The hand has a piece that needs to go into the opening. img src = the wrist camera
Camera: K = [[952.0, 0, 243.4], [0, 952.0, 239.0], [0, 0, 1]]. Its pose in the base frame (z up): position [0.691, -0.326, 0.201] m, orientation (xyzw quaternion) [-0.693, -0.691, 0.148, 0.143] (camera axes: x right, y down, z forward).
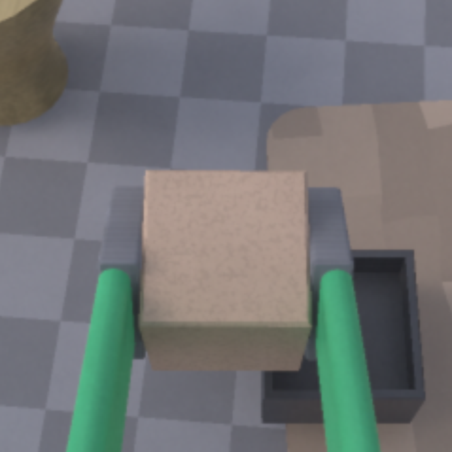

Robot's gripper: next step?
Swing the piece's back end 2° away from the camera, pivoting on its leading end. Move the piece 22.4 mm right and 2.8 mm away from the camera. Then slide it straight in.

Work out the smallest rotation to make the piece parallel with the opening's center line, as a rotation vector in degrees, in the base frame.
[1, -2, 0]

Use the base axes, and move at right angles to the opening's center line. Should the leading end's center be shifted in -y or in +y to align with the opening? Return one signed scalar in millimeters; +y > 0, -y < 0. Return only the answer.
22.5

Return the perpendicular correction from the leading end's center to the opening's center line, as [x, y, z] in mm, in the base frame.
[-0.3, 22.5, 0.0]

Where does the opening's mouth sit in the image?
(340, 321)

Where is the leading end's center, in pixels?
(226, 302)

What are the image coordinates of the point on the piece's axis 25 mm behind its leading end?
(225, 255)

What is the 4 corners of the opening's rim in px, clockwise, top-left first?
(270, 257), (405, 257), (415, 389), (272, 390)

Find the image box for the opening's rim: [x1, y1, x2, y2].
[270, 257, 415, 390]

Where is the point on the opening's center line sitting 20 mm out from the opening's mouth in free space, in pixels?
(350, 285)

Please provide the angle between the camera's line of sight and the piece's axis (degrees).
18°

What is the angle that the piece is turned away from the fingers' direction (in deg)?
57°

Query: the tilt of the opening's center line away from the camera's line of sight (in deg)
20°

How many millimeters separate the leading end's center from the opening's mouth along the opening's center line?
12.5 mm

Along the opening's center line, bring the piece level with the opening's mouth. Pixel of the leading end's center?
(227, 323)

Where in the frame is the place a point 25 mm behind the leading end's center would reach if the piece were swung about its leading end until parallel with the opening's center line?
(222, 249)
